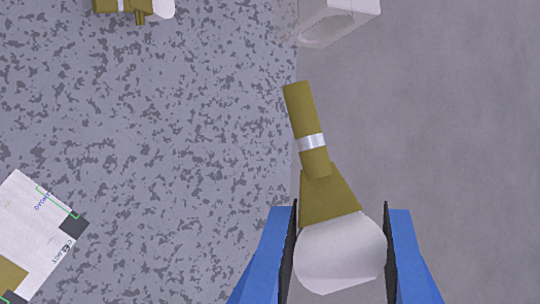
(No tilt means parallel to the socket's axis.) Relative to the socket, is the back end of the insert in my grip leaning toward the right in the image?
Yes
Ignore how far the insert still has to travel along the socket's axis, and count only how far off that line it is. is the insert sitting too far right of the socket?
no
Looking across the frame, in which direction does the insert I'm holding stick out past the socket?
To the left.
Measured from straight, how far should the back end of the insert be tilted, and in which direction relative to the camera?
8.7°, toward the camera
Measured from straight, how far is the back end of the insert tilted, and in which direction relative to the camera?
8.7°, away from the camera
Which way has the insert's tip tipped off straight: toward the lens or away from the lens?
Toward the lens, by 8.7°.
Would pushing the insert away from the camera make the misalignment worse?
Yes
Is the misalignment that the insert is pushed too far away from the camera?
Yes
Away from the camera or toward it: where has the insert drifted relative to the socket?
Away from it
